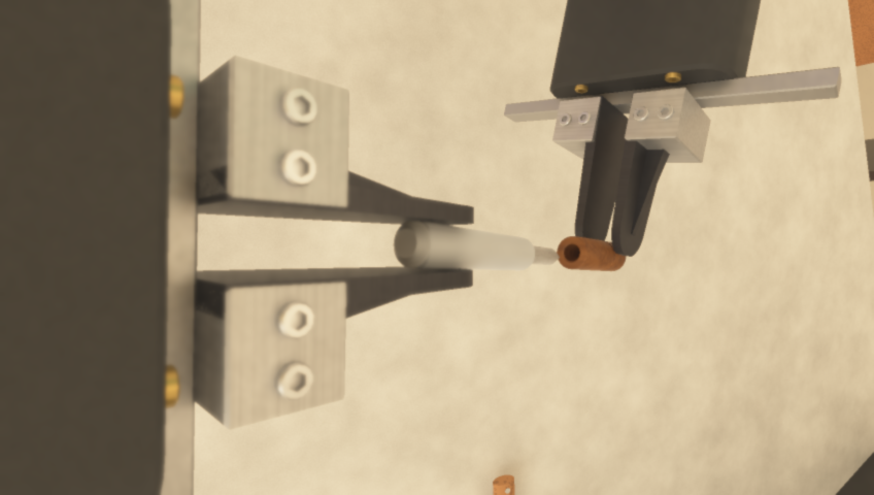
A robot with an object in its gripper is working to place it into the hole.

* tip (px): [558, 257]
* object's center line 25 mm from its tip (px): [528, 254]
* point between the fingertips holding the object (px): [455, 246]
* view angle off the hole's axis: 28 degrees
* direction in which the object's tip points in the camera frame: [0.58, 0.05, 0.81]
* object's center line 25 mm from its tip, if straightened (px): [517, 253]
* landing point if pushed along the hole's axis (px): [558, 257]
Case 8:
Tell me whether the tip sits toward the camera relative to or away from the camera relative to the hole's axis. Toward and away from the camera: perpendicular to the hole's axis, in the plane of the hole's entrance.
away
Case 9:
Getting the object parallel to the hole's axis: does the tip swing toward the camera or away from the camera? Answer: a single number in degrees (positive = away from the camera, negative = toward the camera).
-9
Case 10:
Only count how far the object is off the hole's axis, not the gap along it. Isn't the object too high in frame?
No
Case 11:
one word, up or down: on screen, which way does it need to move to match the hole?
up
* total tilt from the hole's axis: 9 degrees
